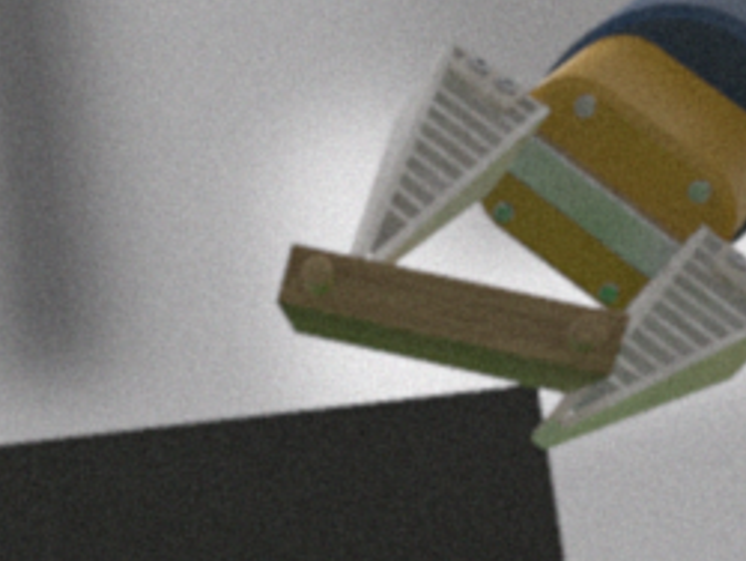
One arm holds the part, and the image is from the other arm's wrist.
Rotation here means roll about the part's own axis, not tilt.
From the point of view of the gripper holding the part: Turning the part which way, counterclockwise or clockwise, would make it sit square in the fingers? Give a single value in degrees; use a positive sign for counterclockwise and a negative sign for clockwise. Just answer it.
+25
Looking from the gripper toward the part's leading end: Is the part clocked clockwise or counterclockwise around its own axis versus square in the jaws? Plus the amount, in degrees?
clockwise, 25°
